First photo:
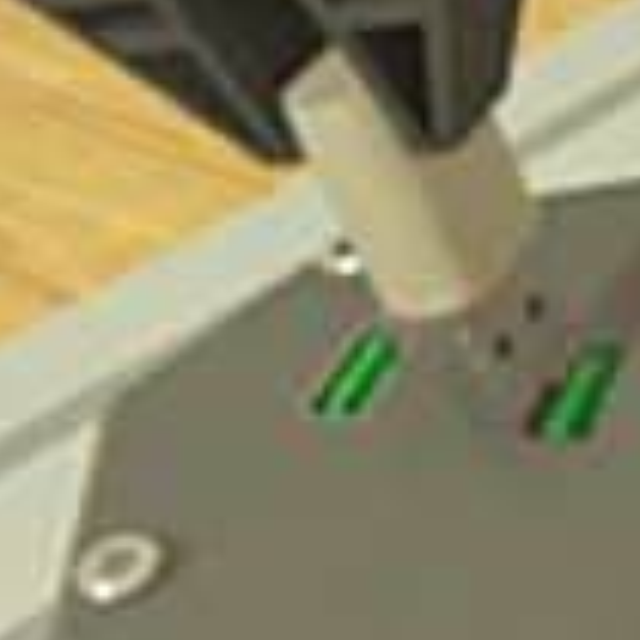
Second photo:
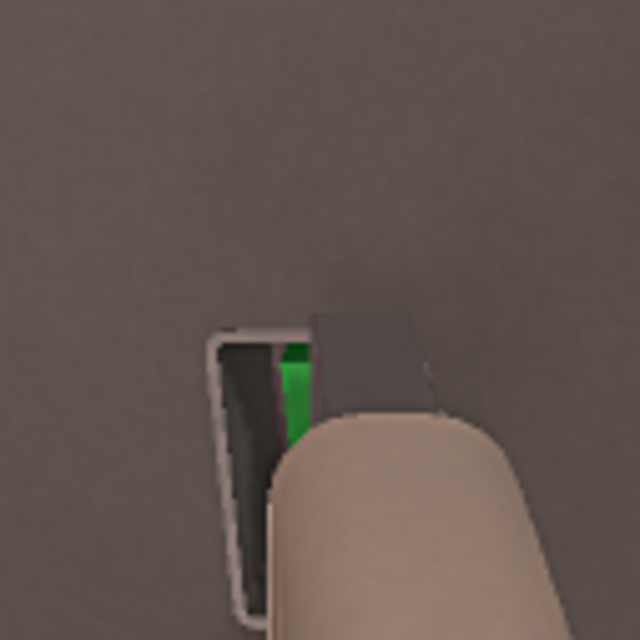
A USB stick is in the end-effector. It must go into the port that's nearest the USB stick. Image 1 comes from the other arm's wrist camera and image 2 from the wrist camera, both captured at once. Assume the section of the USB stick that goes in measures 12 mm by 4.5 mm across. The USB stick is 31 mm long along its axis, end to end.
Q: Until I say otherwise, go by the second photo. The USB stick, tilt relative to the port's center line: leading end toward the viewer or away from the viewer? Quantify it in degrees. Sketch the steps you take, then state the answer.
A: Leading end at (361, 450)
10 mm back along its center line: (386, 579)
If it were straight, that would be at (332, 583)
The difference has a component of 18.5 px toward the viewer
At about 25.32 px/mm, that's 18.5 / 25.32 = 0.7 mm
Its rear end leans asin(0.7 / 10) = 4° that way, so its leading end points away from the viewer
Answer: 4° away
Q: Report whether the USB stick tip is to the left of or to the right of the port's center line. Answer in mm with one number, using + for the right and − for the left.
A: +2.9
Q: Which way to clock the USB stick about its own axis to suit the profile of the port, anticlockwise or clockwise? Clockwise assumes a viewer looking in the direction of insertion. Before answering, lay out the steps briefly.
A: Across its leading end, its midline runs from (308, 450) to (413, 450)
Matched to the port, that would run from (308, 456) to (413, 444)
So it's rolled about 6° clockwise
Answer: anticlockwise
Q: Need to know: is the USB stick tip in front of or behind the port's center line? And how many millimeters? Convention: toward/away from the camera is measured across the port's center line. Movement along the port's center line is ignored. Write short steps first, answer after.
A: The second photo: leading end at (361, 450), port at (284, 479)
The first photo: leading end at (523, 382), port at (583, 388)
Let g be the gap along the axis, d the offset away from the second photo's camera, and s the offset to the right in the second photo
s ≈ 2.9 mm
In the second photo it looks -2.1 mm out along the axis: 0.49 g + 0.87 d - 0.03 s = -2.1
In the first photo it looks 1.5 mm out along the axis: 0.79 g + 0.41 d + 0.45 s = 1.5
Solving: g = 2.0 mm, d = -3.5 mm
Answer: 3.5 mm in front
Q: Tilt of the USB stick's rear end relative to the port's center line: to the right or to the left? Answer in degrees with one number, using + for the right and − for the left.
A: +11
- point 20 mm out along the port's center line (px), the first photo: (537, 187)
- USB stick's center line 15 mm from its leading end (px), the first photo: (450, 233)
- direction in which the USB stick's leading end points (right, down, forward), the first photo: [0.29, 0.78, 0.55]
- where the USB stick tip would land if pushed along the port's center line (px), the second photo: (366, 425)
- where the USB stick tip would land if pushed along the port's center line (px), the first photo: (529, 402)
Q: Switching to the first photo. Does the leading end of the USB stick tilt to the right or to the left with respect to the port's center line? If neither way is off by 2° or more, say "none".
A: right
